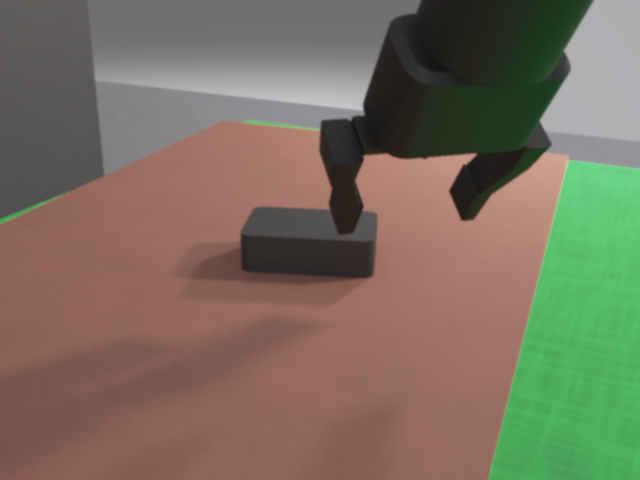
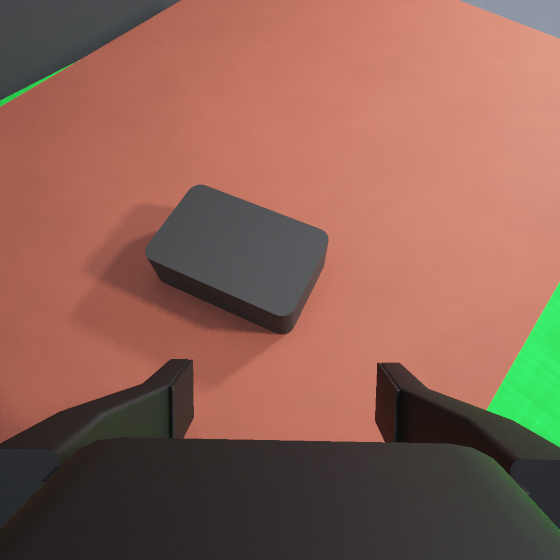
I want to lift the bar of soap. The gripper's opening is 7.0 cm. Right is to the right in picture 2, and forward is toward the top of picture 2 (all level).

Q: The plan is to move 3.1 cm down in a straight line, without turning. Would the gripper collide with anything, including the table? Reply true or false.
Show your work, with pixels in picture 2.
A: Path of the gripper's tip: [284, 390] to [284, 406]
Height above the table: 6.5 cm to 3.4 cm
Nothing is in the way.
Answer: false
